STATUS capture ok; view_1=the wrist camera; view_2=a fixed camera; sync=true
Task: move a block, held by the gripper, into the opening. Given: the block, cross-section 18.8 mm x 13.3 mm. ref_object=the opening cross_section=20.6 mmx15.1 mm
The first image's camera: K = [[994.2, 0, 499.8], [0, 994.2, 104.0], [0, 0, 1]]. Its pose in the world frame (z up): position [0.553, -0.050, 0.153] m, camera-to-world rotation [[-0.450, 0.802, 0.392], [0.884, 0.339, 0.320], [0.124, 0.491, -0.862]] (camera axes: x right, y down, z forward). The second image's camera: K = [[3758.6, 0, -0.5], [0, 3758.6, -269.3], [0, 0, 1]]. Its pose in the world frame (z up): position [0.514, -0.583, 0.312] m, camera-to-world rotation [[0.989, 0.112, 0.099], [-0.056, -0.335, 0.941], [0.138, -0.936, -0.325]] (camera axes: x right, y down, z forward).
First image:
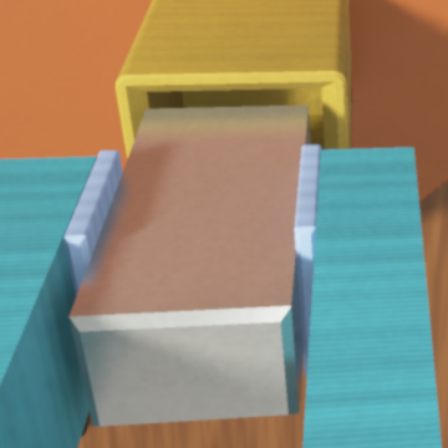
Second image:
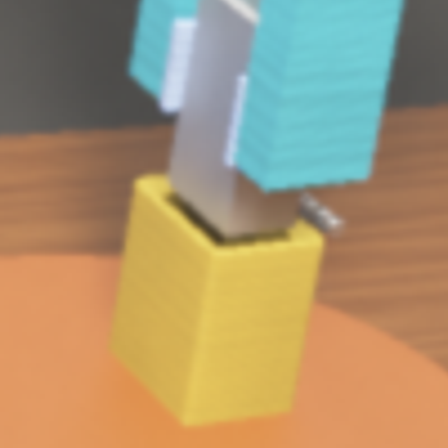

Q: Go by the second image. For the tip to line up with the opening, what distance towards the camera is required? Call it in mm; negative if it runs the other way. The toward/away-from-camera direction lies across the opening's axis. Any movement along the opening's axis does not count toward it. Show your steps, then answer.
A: The second image: tip at (230, 209), opening at (229, 209)
The first image: tip at (233, 150), opening at (238, 150)
Let g be the gap along the axis, d the offset away from the second image's camera, and s the offset to the right in the second image
s ≈ 0.2 mm
In the second image it looks -0.1 mm out along the axis: 0.9 g + 0.43 d = -0.1
In the first image it looks -0.6 mm across the axis (right is positive): 0.93 d - 0.37 s = -0.6
Solving: g = 0.2 mm, d = -0.6 mm
=> -0.6
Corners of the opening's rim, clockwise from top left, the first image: (143, 99), (320, 95), (326, 198), (159, 204)
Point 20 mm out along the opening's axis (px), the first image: (219, 251)
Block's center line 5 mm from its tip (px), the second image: (234, 182)
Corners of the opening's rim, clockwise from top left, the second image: (157, 184), (236, 176), (301, 233), (221, 243)
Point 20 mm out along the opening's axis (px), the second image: (248, 97)
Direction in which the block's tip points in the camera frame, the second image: [-0.14, 0.94, 0.32]
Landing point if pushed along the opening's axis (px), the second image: (229, 210)
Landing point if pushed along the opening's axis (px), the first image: (233, 149)

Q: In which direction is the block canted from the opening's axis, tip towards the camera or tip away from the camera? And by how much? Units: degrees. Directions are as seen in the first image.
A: 0°
